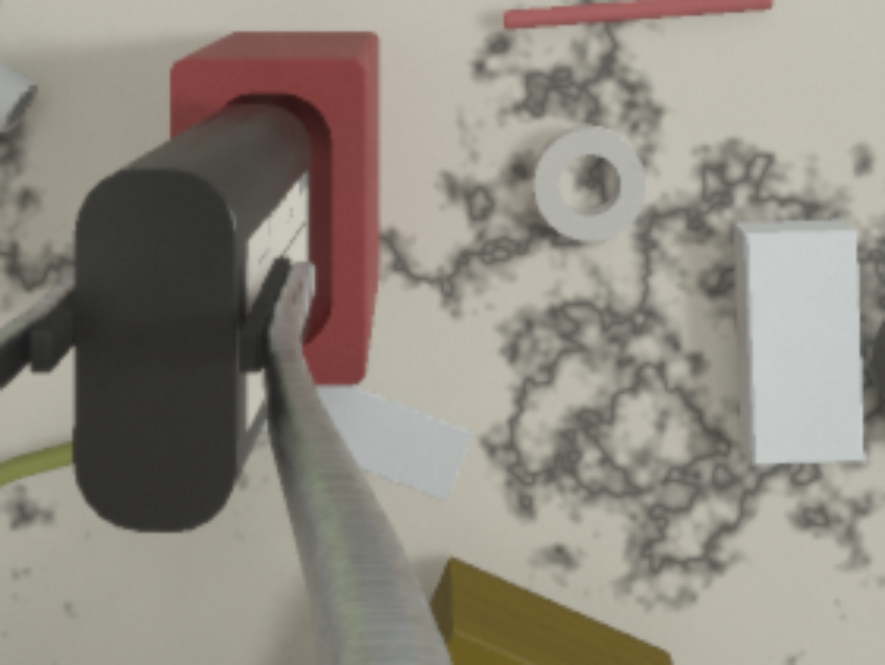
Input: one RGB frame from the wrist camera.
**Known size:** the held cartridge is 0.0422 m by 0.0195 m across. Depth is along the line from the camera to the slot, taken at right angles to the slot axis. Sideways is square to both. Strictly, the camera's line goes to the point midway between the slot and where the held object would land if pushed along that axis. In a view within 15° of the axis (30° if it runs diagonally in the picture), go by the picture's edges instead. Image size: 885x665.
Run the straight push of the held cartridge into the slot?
No. Tilt the held cartridge's rear end 4° right, pivoting on its leading end. Move the held cartridge 1.3 mm right. Then guide it straight in.
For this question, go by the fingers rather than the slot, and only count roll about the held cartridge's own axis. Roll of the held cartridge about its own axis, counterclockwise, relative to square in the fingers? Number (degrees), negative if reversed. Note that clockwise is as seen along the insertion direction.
0
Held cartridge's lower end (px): (253,232)
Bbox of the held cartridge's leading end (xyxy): [194, 104, 312, 362]
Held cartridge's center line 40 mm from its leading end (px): (174,326)
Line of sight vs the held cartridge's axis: 21°
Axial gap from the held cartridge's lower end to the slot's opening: 9.1 mm
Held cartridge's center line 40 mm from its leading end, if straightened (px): (196,331)
